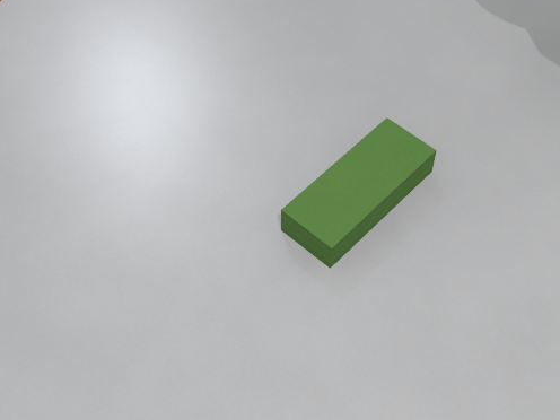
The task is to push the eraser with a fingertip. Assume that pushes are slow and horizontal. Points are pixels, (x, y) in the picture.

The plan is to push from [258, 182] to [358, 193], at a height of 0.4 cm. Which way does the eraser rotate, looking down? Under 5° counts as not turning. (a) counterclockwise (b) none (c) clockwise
a
